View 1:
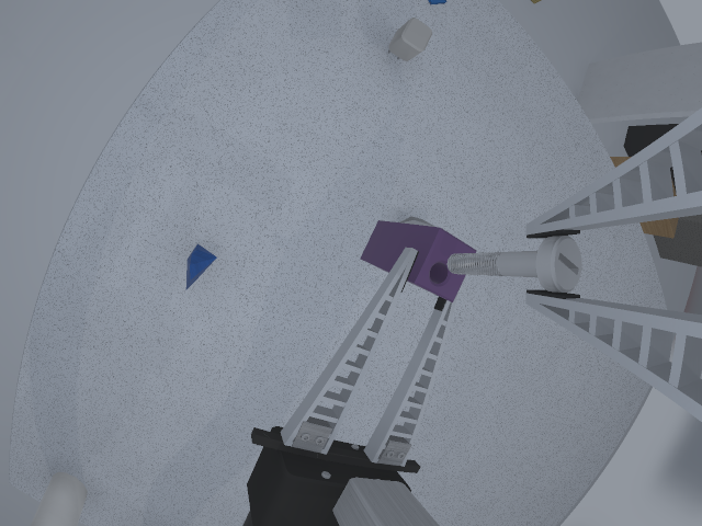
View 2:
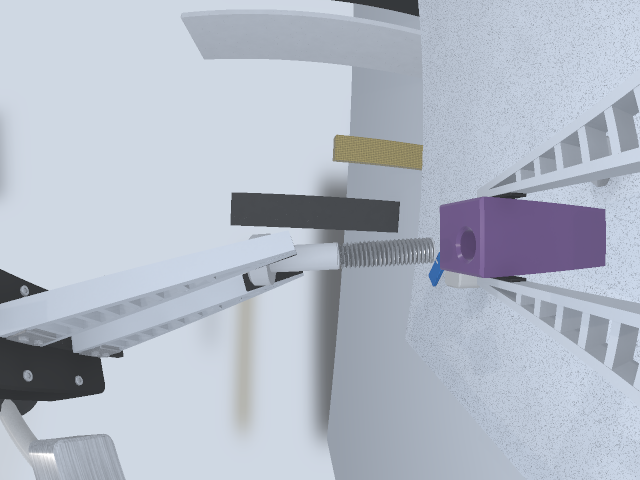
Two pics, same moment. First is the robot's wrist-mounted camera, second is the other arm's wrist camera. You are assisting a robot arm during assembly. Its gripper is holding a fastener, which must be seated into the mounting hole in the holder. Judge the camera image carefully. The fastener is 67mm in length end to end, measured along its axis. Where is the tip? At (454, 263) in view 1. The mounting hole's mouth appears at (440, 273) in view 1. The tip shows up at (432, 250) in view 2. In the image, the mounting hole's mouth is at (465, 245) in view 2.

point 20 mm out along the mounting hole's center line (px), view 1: (462, 281)
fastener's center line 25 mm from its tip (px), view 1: (488, 263)
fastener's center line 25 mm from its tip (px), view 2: (366, 254)
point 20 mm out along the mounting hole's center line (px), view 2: (417, 245)
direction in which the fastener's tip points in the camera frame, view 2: [1.00, -0.06, -0.05]
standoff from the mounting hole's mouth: 10.9 mm
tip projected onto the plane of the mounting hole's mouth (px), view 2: (456, 249)
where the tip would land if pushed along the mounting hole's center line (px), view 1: (442, 260)

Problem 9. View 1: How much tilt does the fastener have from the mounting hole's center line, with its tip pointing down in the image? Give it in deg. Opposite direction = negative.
+9

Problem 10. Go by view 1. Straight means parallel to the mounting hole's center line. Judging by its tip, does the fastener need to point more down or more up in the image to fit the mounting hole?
up
